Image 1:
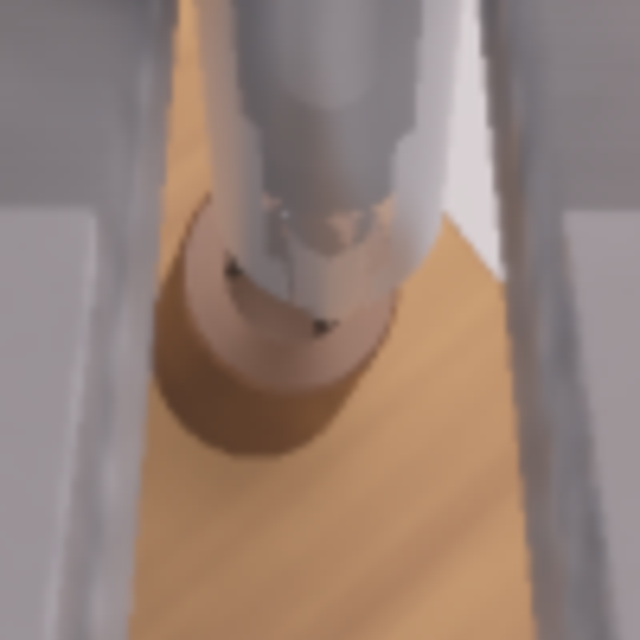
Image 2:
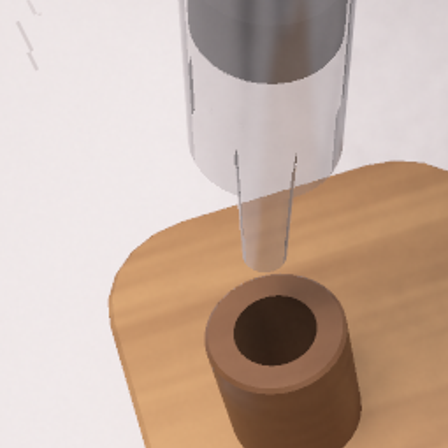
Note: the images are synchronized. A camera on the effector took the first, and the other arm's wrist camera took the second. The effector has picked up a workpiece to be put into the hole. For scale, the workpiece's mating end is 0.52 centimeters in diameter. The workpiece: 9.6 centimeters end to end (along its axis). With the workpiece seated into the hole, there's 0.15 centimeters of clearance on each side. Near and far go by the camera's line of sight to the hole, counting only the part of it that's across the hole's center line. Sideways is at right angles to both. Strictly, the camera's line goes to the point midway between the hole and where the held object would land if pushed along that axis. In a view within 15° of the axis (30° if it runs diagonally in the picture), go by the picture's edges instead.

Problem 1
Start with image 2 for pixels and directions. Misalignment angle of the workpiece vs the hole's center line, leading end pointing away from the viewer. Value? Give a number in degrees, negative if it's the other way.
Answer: 6
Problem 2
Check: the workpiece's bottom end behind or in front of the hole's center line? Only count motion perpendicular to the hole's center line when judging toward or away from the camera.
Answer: Behind
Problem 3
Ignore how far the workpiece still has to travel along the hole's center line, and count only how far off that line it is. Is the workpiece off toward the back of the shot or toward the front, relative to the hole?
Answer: Toward the back
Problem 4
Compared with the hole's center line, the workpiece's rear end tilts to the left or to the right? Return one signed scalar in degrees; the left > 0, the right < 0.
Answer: -8
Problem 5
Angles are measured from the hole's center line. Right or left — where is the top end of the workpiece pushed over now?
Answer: It is pushed over to the right.
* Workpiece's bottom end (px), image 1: [329, 284]
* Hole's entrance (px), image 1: [290, 273]
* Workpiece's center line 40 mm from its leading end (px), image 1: [328, 32]
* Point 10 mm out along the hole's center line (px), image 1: [317, 222]
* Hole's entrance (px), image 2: [275, 330]
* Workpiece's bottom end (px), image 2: [264, 253]
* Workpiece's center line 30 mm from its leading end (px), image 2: [267, 29]
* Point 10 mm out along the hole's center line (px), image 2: [259, 269]
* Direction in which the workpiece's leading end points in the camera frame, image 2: [-0.11, 0.42, 0.90]
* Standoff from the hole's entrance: 8.2 mm
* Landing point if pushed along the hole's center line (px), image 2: [277, 303]
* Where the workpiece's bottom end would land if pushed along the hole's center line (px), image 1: [306, 324]
